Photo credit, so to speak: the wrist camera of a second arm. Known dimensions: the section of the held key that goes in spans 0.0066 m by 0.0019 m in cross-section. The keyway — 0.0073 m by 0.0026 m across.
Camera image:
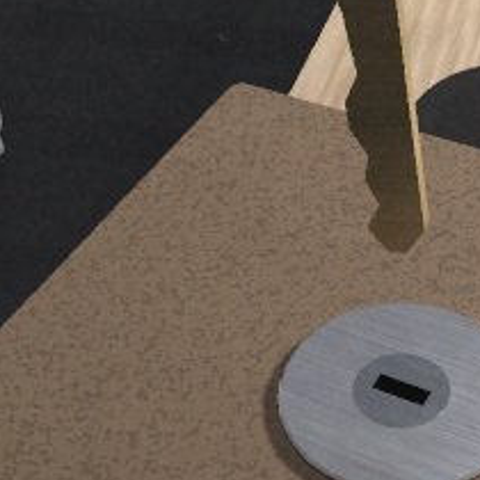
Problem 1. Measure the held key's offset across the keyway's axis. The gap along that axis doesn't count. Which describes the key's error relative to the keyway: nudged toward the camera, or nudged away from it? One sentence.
It's nudged toward the camera.

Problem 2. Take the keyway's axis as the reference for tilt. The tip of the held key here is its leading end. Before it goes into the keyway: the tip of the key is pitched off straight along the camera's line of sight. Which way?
Toward the lens

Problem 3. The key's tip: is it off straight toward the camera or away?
Toward, by 8°.

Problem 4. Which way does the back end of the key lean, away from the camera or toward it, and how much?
Away from the camera, 8 degrees.

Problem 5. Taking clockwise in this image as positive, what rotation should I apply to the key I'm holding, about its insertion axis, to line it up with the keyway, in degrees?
+10°

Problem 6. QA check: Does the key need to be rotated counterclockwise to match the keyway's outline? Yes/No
No

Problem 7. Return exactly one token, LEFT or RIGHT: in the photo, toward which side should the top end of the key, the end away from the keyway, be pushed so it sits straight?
RIGHT

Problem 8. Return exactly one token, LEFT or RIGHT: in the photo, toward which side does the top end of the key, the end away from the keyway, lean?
LEFT

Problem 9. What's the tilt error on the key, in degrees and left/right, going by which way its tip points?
7° right
